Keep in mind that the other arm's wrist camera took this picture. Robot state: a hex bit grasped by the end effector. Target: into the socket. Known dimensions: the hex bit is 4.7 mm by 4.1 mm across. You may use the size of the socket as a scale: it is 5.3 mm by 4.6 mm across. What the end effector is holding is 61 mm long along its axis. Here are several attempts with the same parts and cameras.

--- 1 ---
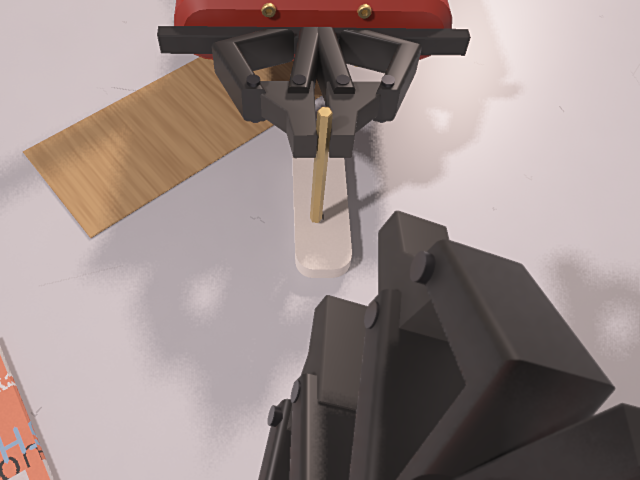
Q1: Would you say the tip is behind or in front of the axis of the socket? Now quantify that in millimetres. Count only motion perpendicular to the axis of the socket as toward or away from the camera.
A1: In front, 2.1 mm
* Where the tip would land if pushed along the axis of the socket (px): (315, 221)
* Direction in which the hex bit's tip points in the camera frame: [-0.05, 0.50, 0.87]

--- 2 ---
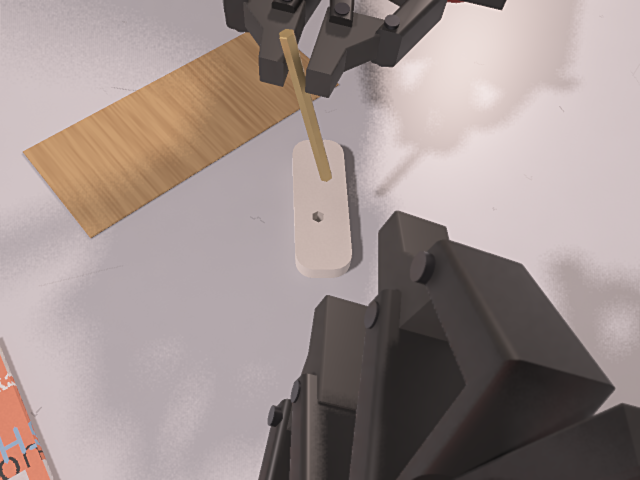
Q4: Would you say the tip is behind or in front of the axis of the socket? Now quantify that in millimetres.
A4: Behind, 0.2 mm
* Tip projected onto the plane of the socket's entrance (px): (322, 216)
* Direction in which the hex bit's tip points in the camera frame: [0.19, 0.56, 0.80]

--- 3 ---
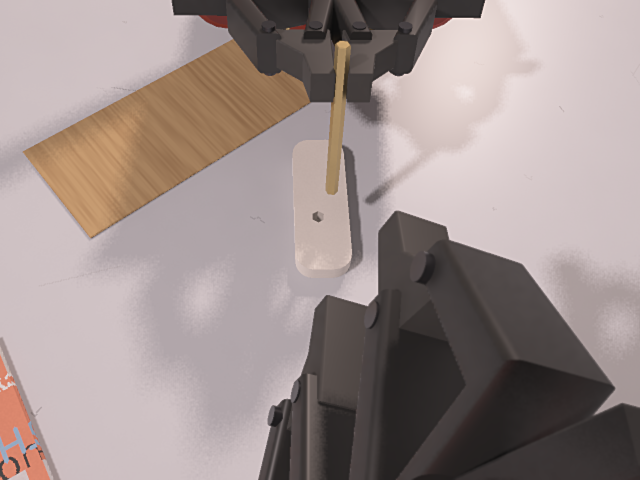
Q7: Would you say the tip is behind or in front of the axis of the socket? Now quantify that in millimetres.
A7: Behind, 1.3 mm
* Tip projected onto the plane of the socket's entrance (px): (328, 215)
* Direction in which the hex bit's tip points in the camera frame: [-0.04, 0.64, 0.76]

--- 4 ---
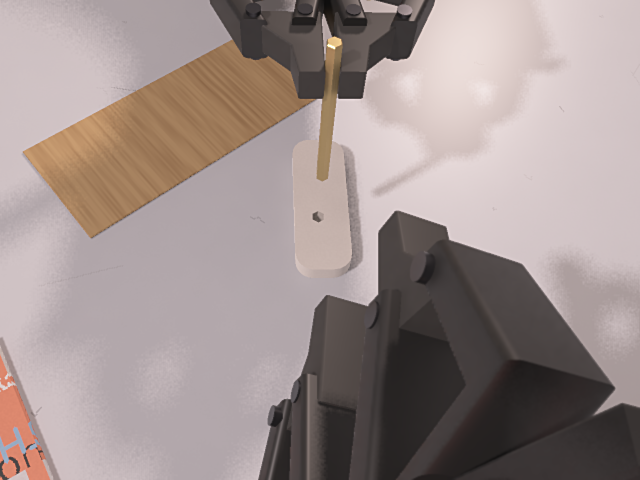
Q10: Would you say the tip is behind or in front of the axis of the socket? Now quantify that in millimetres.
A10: 0.0 mm
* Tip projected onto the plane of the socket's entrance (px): (318, 216)
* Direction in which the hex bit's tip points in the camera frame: [-0.05, 0.50, 0.87]

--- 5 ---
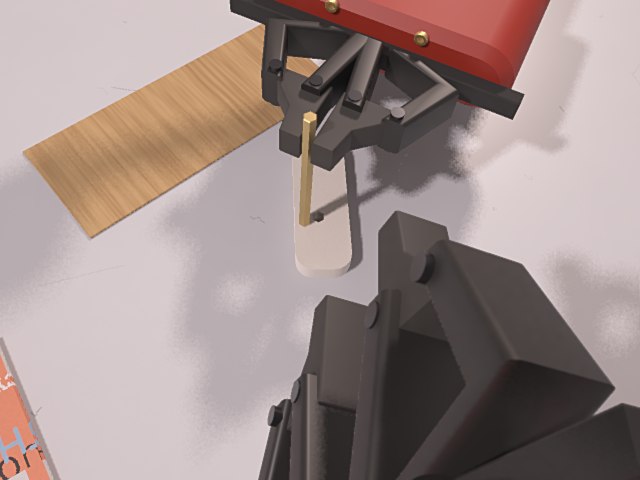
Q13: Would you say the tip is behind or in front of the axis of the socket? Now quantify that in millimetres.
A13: In front, 3.1 mm
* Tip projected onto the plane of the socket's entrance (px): (304, 222)
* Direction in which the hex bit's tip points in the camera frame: [-0.05, 0.50, 0.87]
